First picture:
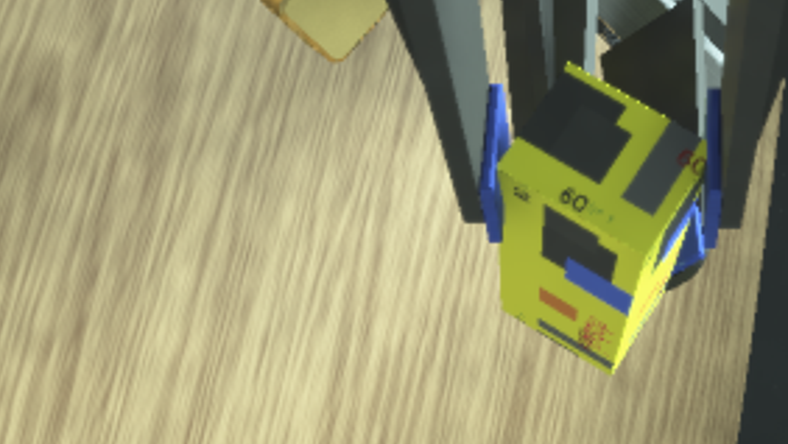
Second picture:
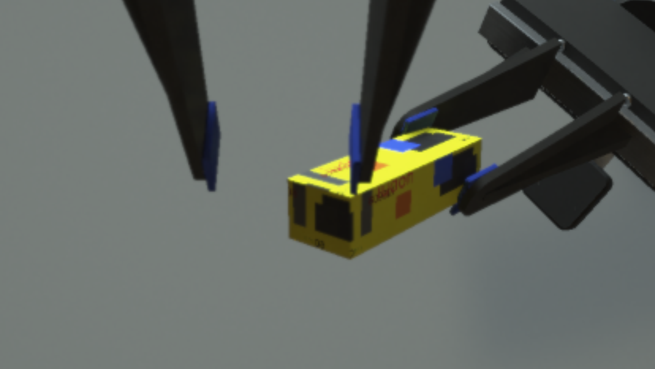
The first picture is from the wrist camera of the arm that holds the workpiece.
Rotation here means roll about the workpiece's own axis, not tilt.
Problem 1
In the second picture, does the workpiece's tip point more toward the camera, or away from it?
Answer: Toward
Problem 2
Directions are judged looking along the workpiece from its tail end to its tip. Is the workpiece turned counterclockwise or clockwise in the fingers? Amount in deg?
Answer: 29 degrees clockwise
